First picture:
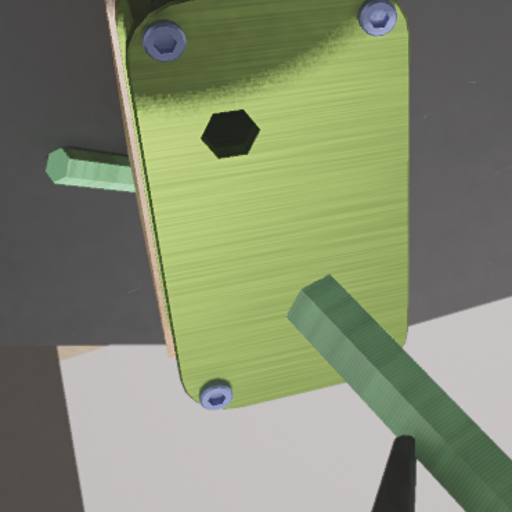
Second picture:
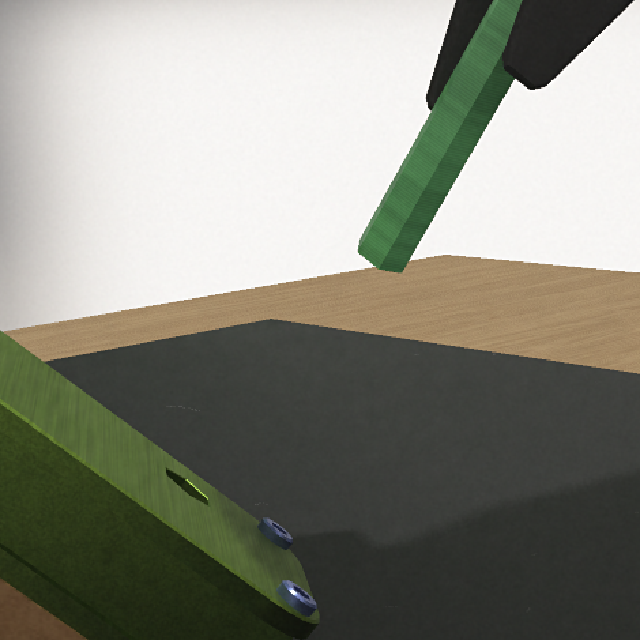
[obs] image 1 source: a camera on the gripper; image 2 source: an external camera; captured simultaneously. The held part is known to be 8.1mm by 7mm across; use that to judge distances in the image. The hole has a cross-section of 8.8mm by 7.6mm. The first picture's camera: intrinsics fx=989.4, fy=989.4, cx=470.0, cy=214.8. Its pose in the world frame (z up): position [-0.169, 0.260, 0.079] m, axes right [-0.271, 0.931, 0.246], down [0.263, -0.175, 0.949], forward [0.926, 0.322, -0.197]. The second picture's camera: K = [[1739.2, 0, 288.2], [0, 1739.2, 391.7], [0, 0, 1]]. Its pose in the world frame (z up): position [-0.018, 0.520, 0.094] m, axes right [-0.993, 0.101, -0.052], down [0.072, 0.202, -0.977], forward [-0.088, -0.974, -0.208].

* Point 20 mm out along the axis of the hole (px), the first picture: [257, 204]
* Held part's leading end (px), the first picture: [313, 300]
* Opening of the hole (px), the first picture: [230, 134]
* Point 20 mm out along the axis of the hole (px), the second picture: [273, 379]
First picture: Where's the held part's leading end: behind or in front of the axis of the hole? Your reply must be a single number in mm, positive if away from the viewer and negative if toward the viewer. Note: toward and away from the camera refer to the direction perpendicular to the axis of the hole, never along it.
-0.3
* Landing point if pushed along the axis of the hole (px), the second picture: [192, 493]
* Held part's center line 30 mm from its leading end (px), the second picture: [482, 77]
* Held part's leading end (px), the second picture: [380, 257]
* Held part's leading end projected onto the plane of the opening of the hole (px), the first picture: [243, 128]
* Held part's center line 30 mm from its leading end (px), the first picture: [486, 482]
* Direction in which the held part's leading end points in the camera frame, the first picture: [-0.67, -0.60, 0.44]
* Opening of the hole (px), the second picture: [187, 486]
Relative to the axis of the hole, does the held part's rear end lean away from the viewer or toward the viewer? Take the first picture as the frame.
Away
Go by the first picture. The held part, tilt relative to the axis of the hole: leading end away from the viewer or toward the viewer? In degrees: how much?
Toward, 18°
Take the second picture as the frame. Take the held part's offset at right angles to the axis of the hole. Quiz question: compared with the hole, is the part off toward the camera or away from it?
Toward it
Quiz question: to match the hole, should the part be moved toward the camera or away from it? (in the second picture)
Away from it
